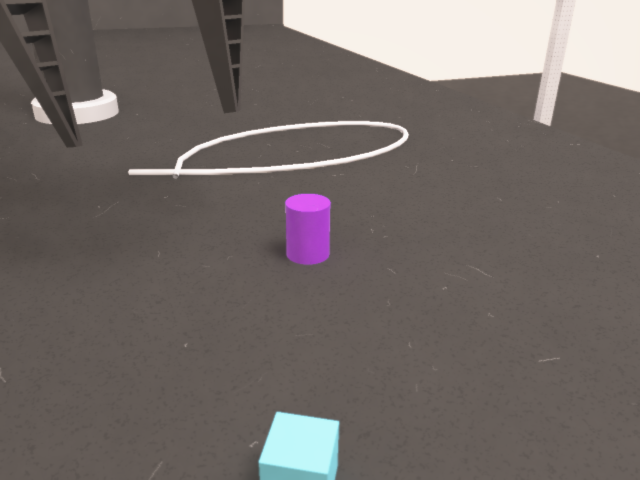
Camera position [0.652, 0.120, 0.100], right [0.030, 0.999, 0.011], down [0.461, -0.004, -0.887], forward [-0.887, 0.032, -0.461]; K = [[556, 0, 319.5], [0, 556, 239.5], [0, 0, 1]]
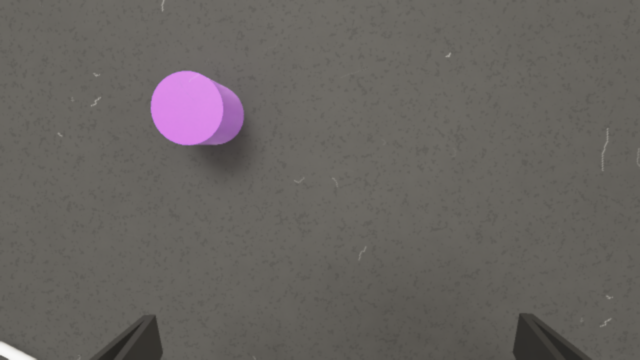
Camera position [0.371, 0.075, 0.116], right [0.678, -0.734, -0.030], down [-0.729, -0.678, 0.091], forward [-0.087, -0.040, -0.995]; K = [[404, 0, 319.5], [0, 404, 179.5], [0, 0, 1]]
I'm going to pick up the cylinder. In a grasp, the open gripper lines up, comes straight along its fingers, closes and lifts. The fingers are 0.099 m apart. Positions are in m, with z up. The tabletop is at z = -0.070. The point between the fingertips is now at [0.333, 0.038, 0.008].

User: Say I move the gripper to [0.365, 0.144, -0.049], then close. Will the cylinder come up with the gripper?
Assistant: No.
